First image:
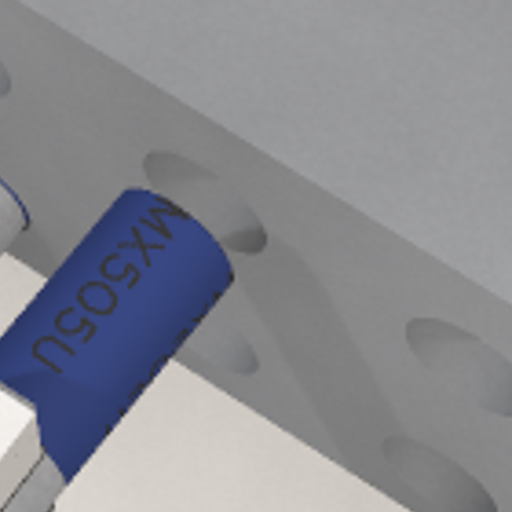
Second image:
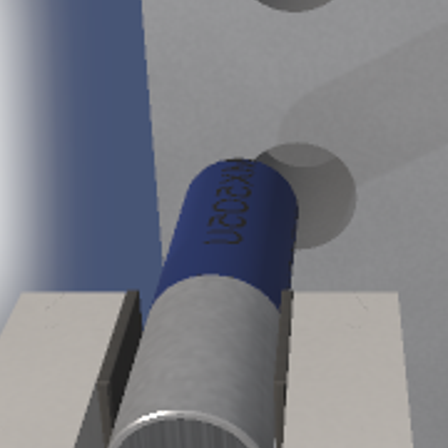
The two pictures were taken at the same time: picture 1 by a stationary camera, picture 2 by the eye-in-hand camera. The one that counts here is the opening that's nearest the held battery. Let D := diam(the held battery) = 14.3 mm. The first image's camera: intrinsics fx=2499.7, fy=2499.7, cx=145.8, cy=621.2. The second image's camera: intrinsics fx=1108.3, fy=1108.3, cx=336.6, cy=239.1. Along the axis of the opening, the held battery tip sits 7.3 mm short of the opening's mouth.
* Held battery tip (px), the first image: x=178, y=236
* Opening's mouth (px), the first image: x=204, y=203
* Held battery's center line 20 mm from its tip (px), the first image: x=56, y=384
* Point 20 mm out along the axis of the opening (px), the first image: x=92, y=350
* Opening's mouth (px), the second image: x=297, y=197
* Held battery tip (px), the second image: x=241, y=208
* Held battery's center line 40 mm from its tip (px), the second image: x=200, y=407
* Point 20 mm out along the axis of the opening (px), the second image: x=292, y=270
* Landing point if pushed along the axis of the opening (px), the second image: x=245, y=184
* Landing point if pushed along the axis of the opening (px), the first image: x=220, y=182
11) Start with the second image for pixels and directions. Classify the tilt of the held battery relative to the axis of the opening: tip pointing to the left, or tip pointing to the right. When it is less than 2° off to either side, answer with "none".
none
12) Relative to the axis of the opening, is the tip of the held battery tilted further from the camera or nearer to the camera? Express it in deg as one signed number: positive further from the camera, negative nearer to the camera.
-2
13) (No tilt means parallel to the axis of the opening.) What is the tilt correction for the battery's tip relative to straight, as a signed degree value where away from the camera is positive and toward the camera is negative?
+2°
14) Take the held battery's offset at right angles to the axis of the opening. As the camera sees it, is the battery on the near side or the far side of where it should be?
the near side
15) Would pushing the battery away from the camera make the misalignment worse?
No
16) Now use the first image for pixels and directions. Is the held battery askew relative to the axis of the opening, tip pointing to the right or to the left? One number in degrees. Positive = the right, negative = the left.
2
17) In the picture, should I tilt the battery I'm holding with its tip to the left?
Yes
